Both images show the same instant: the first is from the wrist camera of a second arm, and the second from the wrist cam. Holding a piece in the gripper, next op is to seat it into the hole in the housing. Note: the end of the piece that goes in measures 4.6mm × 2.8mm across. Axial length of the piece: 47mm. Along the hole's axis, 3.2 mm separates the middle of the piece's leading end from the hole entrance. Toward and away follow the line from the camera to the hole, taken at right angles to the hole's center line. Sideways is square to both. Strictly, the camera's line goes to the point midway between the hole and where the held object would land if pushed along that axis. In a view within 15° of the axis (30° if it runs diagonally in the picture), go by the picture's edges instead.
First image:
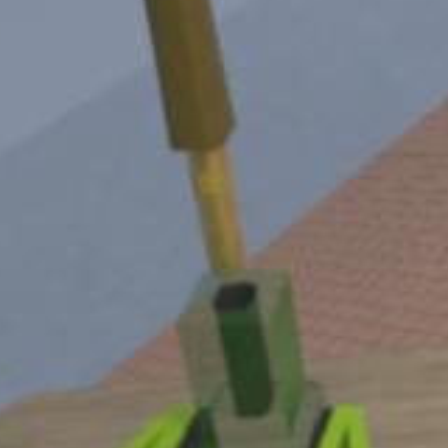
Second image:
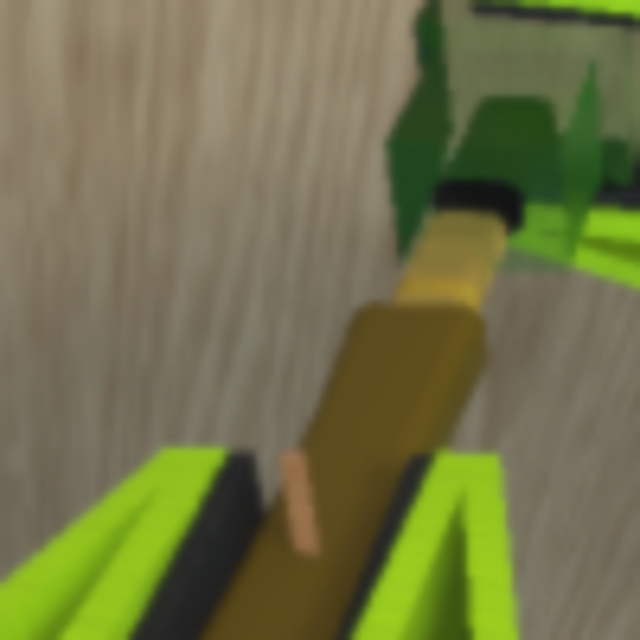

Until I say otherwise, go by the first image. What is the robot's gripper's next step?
It's lined up and straight, so slide it straight in.

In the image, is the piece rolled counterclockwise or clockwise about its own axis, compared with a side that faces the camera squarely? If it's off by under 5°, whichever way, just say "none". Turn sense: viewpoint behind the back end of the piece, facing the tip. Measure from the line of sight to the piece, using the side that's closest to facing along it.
clockwise
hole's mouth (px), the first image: (234, 296)
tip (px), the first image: (229, 266)
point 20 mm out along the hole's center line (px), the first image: (194, 88)
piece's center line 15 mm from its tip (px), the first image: (198, 108)
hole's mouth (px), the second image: (478, 207)
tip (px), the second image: (467, 232)
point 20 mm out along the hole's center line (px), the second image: (402, 380)
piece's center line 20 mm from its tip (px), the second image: (388, 412)
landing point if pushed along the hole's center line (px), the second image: (478, 207)
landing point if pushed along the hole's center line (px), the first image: (234, 296)
